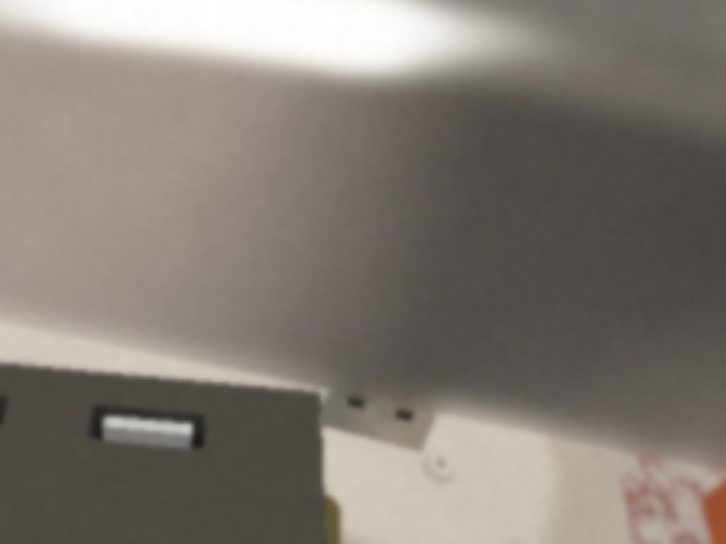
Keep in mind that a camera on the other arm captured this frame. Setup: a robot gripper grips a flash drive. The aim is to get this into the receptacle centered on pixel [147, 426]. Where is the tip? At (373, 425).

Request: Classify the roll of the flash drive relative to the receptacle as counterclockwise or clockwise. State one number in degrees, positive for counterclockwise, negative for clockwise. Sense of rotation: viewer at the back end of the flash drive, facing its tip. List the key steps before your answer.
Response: Across its tip, its midline runs from (321, 411) to (425, 438)
Matched to the receptacle, that would run from (320, 420) to (425, 429)
So it's rolled about 13° clockwise
Answer: -13

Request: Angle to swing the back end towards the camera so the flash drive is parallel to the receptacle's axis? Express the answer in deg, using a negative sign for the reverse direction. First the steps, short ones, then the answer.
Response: If it were straight, the flash drive would be seen about 45° from end-on
It's seen about 39° from end-on
Its back end leans 45 - 39 = 6° towards the camera, so its tip points away from the camera
Answer: -6

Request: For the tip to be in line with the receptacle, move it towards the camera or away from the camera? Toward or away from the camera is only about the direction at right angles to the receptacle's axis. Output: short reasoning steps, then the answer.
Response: Tip at (373, 425), receptacle at (147, 426)
Gap along the axis ≈ 1.1 mm
Pushed straight in, it lands at (371, 431)
Its miss has a component of 29.7 px away from the camera
Scale that way ≈ 6.6 px/mm
Offset = 29.7 / 6.6 = 4.5 mm
Answer: Towards

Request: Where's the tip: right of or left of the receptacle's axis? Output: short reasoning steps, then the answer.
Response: Tip at (373, 425), receptacle at (147, 426)
Gap along the axis ≈ 1.1 mm
Pushed straight in, it lands at (371, 431)
Its miss has a component of 223.2 px right
Scale that way ≈ 9.08 px/mm
Offset = 223.2 / 9.08 = 24.6 mm
Answer: Right

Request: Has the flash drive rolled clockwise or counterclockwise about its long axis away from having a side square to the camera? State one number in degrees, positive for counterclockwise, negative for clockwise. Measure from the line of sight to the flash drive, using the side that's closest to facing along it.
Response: 4
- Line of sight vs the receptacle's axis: 43°
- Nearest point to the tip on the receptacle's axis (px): (147, 419)
